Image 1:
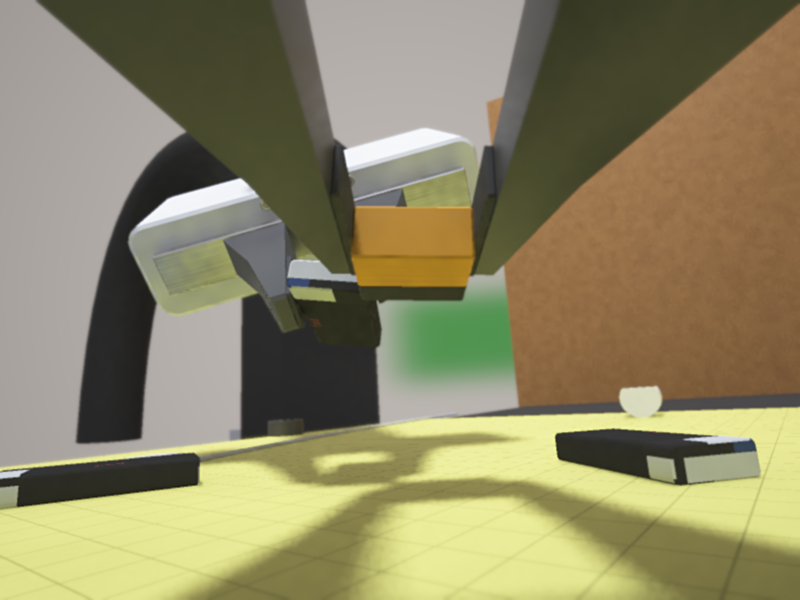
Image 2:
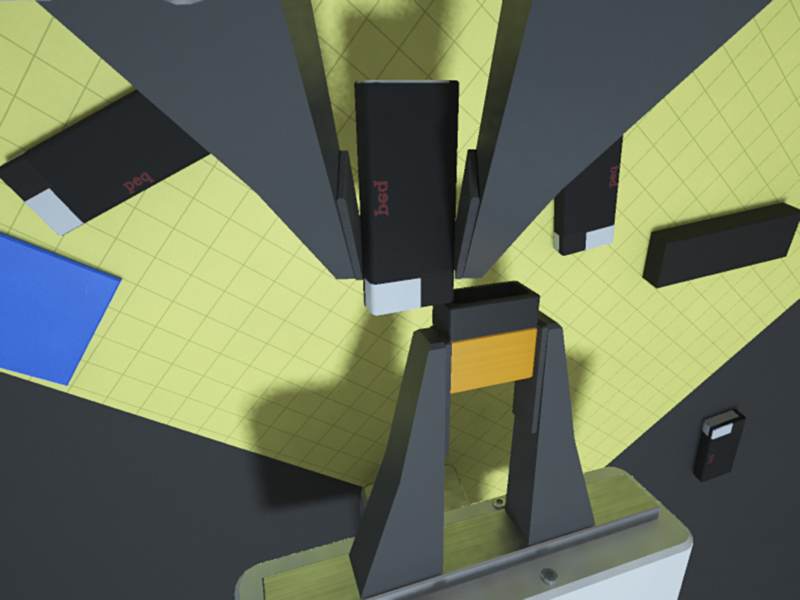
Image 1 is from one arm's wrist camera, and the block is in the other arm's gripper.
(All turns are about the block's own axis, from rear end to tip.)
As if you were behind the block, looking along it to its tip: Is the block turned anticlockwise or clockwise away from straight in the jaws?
Anticlockwise
